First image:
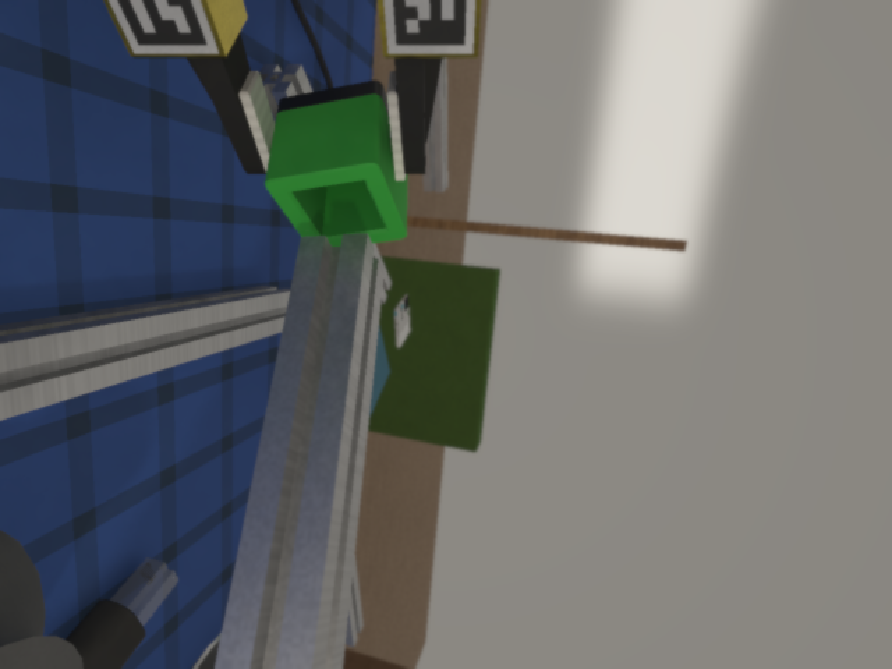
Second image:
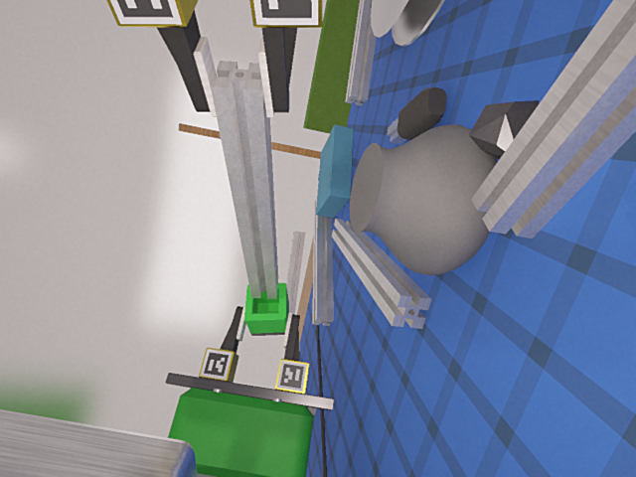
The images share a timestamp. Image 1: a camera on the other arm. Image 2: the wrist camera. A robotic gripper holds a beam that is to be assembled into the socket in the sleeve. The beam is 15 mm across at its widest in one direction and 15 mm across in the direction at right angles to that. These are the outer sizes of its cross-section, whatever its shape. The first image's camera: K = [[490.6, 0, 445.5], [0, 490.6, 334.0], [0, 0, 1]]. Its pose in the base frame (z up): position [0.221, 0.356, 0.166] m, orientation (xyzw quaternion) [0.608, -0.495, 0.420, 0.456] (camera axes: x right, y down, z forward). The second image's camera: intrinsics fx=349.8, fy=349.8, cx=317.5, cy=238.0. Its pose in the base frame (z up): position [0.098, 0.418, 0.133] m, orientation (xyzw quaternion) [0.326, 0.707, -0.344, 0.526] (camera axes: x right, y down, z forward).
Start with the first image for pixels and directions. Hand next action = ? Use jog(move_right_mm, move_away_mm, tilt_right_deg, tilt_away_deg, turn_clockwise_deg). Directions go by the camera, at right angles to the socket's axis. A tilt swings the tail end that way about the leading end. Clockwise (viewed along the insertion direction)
jog(-1.6, -4.8, 3, -1, -3)
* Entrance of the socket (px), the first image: (340, 213)
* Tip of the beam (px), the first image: (344, 255)
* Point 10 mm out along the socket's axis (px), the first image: (338, 248)
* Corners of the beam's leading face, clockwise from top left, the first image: (301, 236), (367, 233), (384, 271), (324, 274)
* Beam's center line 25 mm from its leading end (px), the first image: (329, 354)
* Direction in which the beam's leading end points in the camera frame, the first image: [0.03, -0.90, 0.44]
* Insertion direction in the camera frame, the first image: [-0.03, -0.89, 0.45]
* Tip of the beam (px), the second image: (265, 287)
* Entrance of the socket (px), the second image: (265, 300)
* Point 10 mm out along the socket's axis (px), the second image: (263, 293)
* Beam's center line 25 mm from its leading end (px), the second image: (262, 266)
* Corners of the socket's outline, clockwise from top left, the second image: (253, 289), (279, 288), (278, 312), (251, 313)
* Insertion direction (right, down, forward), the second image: [0.00, 0.59, 0.81]
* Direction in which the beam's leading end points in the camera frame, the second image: [-0.06, 0.59, 0.80]
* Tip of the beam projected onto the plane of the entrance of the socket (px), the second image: (267, 293)
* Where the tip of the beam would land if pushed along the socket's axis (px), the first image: (346, 227)

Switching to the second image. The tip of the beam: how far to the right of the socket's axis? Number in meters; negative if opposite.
0.002

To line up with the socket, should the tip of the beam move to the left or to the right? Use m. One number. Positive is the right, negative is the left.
-0.002

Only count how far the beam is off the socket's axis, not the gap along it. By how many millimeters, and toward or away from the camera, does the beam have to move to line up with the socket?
5 mm toward the camera.
